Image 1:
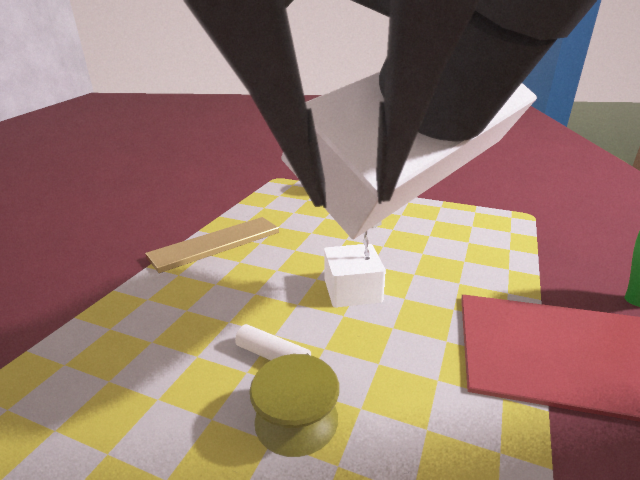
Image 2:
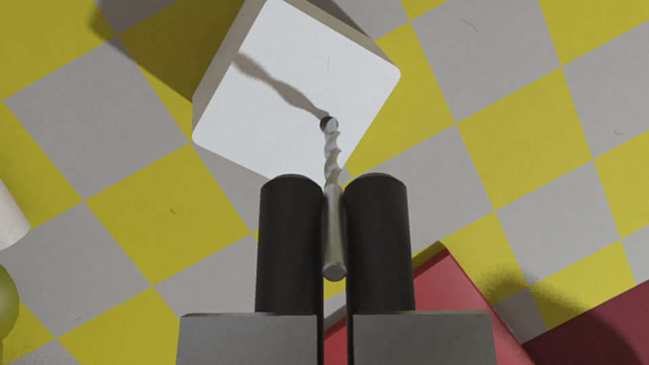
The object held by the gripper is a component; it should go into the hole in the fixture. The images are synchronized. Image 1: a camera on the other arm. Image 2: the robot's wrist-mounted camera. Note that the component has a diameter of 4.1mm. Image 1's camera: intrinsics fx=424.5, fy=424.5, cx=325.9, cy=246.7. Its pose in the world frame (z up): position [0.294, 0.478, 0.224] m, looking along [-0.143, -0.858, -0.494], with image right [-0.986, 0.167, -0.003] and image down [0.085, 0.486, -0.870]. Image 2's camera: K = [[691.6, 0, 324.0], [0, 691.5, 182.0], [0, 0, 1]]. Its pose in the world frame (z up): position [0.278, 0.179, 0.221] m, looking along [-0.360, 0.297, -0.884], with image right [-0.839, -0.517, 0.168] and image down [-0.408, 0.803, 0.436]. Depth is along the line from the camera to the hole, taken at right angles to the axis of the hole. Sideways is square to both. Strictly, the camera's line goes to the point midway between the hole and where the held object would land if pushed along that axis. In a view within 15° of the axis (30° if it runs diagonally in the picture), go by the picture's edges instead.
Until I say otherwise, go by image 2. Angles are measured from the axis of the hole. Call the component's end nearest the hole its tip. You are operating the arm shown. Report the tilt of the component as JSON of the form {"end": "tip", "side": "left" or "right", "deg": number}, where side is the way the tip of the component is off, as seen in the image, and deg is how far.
{"end": "tip", "side": "right", "deg": 9}
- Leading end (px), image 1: (366, 255)
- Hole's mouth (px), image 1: (366, 258)
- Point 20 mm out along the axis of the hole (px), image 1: (367, 234)
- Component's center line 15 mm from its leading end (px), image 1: (365, 239)
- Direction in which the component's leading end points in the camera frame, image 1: [0.13, 0.80, 0.59]
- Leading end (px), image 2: (332, 125)
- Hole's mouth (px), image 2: (328, 124)
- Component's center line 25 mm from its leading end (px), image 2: (333, 169)
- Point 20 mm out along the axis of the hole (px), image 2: (343, 157)
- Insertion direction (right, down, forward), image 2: [-0.17, -0.44, 0.88]
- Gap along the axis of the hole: 1 mm
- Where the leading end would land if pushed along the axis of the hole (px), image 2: (331, 123)
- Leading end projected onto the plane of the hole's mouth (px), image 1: (366, 257)
